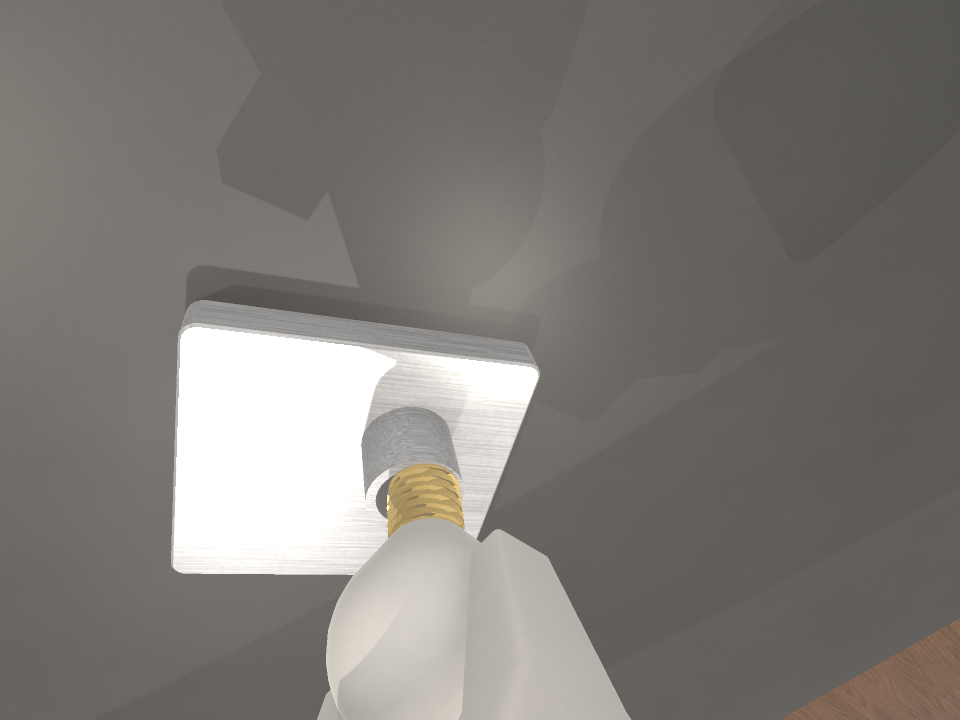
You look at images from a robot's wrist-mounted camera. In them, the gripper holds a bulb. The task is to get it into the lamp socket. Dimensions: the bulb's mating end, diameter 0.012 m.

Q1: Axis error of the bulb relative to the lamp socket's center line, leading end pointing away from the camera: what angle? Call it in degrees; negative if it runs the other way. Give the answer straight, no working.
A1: 1

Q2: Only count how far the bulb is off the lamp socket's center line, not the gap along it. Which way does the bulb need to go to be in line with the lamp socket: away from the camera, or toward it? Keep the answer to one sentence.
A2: It needs to go away from the camera.

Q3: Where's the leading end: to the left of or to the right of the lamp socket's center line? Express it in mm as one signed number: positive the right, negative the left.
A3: 1.5

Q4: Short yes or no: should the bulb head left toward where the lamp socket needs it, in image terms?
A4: Yes

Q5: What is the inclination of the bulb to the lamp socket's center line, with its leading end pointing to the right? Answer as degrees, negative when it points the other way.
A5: 4

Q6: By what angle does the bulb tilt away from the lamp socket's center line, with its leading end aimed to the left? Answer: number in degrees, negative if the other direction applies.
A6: -4
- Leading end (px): [423, 488]
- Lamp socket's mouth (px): [415, 497]
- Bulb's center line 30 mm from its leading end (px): [436, 660]
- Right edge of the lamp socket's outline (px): [454, 489]
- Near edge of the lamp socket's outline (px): [410, 469]
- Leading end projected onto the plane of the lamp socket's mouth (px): [422, 480]
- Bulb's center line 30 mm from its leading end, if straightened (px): [454, 660]
